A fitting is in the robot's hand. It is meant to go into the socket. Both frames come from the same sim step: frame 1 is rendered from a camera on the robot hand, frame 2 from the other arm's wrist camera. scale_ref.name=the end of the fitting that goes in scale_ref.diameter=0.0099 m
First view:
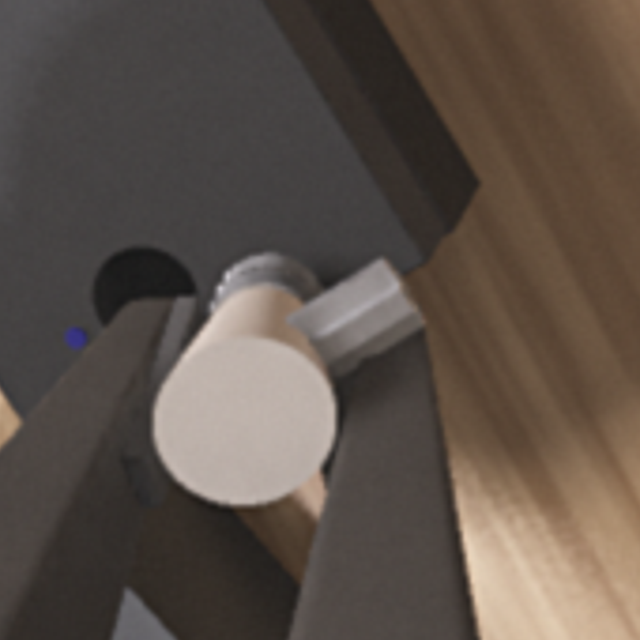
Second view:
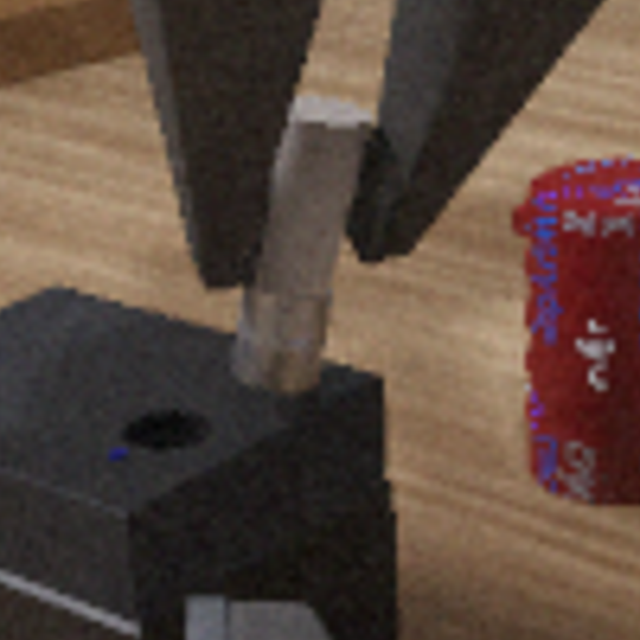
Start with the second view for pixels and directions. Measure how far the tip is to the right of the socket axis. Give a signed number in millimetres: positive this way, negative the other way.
12

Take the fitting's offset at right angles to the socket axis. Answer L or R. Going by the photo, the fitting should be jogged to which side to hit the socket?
L

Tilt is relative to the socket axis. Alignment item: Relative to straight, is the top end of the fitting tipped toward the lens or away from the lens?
The top end is tipped 4° away from the lens.

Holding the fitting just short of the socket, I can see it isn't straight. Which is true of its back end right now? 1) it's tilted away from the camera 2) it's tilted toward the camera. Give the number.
1

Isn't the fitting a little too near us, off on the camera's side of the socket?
No

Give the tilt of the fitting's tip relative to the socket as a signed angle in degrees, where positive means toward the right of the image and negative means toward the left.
-11°

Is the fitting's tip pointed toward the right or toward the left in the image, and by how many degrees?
Toward the left, 11°

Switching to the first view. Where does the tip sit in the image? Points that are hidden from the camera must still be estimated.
[270, 304]

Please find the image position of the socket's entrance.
[145, 297]

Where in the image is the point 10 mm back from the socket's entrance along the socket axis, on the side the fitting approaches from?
[104, 329]

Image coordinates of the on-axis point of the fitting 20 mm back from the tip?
[256, 373]

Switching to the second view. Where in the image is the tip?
[275, 377]

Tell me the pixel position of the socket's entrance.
[167, 430]

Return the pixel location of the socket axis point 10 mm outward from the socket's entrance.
[161, 347]

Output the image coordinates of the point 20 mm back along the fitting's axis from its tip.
[300, 206]

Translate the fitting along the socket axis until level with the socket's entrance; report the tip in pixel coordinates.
[276, 407]

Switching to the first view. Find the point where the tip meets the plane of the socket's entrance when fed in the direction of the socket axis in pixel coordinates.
[280, 294]

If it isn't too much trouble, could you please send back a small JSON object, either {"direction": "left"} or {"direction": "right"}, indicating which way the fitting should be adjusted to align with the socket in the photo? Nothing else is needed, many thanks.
{"direction": "left"}

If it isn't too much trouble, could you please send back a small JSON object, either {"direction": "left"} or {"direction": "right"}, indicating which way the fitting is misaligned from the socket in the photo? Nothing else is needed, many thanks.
{"direction": "right"}
